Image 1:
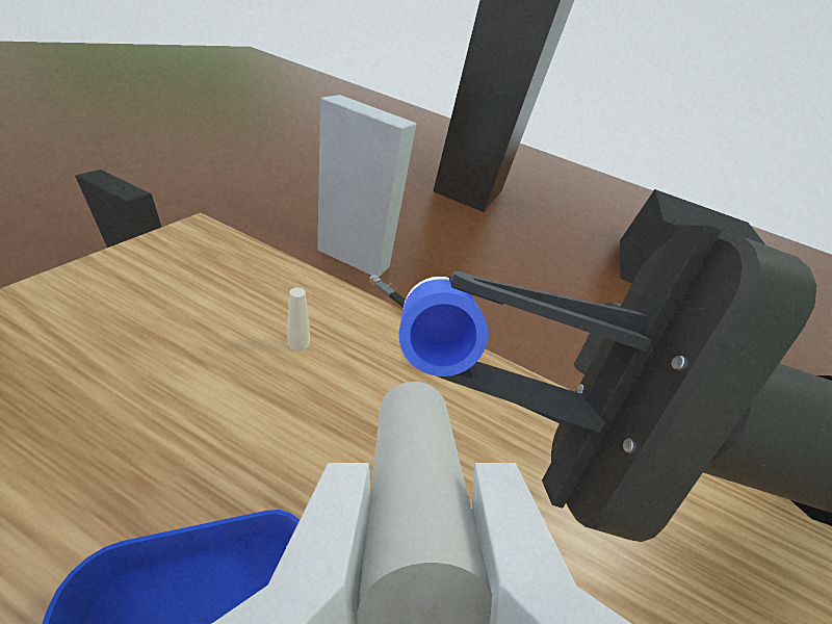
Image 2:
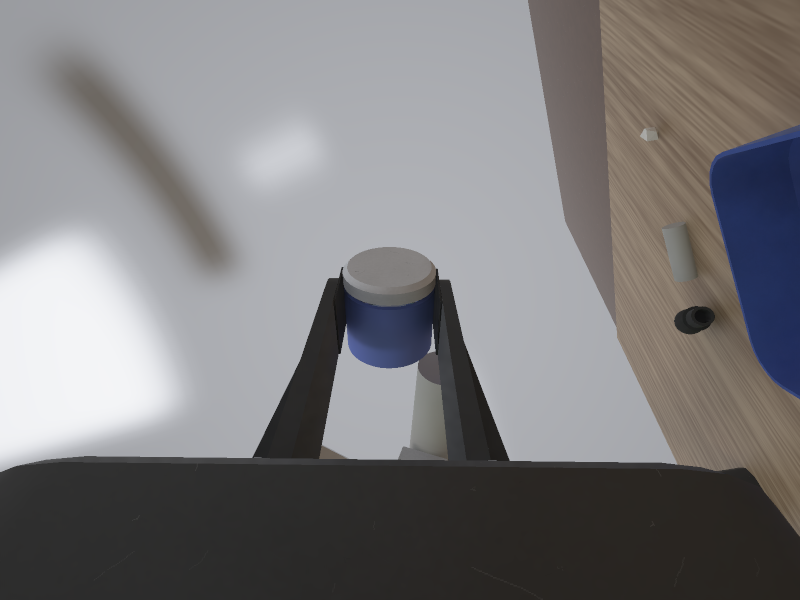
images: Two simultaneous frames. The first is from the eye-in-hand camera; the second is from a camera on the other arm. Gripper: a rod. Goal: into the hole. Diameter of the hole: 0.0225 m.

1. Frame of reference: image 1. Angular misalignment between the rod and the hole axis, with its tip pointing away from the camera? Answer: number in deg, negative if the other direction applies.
1.5
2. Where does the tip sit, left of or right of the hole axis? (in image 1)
Left
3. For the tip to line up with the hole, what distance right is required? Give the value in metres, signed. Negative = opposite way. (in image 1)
0.0108
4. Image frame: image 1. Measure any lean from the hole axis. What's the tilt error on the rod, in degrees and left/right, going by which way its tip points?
3.3° left
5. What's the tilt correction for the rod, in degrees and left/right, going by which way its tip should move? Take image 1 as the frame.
3.3° right
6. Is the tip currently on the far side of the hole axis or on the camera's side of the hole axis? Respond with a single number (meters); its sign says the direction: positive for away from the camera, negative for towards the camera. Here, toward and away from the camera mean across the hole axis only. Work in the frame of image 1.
0.0183
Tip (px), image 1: [413, 412]
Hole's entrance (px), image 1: [443, 336]
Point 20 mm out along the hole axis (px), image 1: [447, 360]
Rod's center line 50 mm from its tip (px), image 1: [423, 566]
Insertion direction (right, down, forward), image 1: [0.00, -0.30, 0.95]
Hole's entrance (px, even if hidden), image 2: [389, 339]
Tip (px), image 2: [444, 367]
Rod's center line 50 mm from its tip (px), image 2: [431, 452]
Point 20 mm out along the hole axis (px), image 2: [389, 380]
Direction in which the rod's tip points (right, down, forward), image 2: [0.06, -0.86, -0.51]
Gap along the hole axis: 0.0163 m
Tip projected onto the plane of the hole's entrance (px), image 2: [447, 334]
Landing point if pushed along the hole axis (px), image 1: [414, 386]
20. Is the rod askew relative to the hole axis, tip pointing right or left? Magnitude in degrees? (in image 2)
Right, 2.4 deg
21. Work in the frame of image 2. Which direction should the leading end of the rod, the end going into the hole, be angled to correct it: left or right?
left
